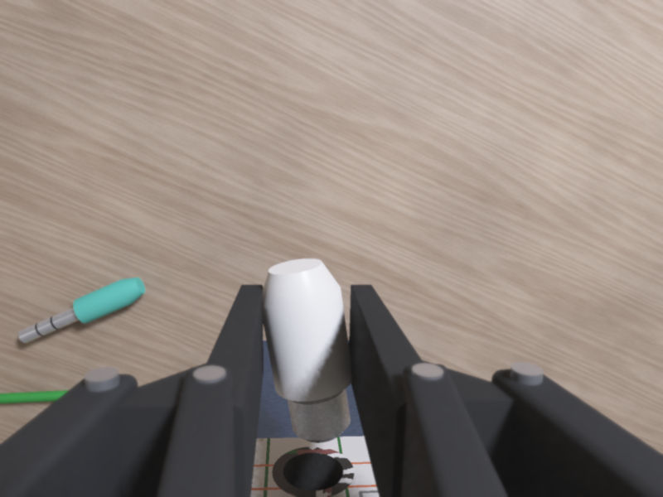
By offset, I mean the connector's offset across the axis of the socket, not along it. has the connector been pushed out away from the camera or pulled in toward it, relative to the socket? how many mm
pushed out away from the camera, 1.9 mm

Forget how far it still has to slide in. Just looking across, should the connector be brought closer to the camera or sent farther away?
closer

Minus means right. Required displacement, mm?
2.2 mm

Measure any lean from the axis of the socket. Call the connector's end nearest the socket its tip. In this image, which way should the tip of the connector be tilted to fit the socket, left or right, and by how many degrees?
Left, 10 degrees
